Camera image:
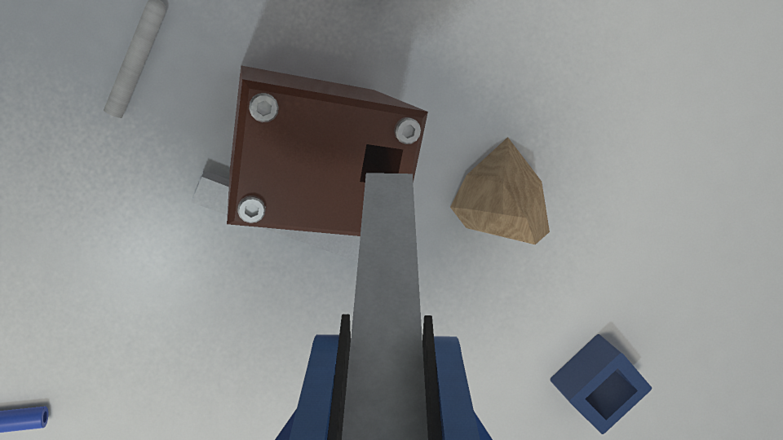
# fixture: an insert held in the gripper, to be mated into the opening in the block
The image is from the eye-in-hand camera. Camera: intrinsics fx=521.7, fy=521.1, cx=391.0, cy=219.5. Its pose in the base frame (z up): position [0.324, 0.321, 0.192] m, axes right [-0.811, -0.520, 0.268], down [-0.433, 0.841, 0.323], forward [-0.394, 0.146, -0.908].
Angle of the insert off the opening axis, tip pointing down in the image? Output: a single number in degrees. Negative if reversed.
-15
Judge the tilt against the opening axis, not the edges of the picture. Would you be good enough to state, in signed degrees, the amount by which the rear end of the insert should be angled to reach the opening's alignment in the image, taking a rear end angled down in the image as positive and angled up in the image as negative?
-15°
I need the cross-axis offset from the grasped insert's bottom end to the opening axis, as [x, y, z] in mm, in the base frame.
[-4.2, -2.5, 0.0]
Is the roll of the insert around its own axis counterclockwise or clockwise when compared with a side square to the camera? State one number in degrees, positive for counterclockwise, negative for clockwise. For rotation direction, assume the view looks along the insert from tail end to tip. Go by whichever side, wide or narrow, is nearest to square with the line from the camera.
0
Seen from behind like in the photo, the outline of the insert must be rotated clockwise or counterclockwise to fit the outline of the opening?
clockwise
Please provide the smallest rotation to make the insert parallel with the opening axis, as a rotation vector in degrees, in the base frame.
[21, -5, 0]
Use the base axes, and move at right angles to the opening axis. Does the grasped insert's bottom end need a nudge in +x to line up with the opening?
No
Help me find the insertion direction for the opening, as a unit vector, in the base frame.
[0.00, 0.00, -1.00]
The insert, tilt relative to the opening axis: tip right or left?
Right
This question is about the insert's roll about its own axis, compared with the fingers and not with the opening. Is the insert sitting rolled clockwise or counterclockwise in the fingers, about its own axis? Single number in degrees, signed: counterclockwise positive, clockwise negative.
0
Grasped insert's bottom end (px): (388, 193)
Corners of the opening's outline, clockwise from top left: (366, 144), (403, 149), (395, 186), (359, 181)
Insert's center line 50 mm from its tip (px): (385, 382)
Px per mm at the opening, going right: 3.7
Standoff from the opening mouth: 25.5 mm
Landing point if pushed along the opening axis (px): (363, 166)
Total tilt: 21 degrees
